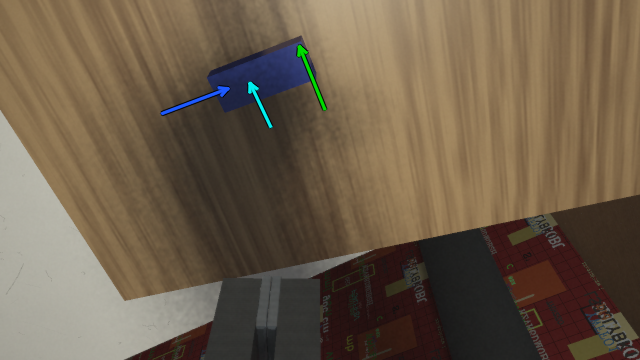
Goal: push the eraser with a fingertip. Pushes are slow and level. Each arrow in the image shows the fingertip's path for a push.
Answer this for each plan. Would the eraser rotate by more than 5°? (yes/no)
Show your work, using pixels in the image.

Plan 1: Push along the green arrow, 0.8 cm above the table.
Center of mass: [262, 74]
Path: [324, 108] to [299, 46]
Looking along the push, its line passes 2.6 cm right of the center of mass.
Pushing on the right turns it counterclockwise.
Answer: yes
